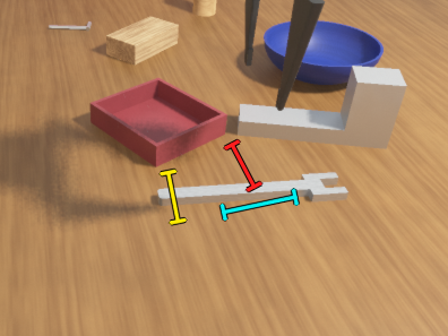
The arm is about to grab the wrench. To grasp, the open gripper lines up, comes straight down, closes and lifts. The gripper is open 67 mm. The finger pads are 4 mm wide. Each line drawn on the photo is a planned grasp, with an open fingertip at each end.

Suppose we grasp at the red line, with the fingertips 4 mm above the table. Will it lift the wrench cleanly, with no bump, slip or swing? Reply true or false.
false
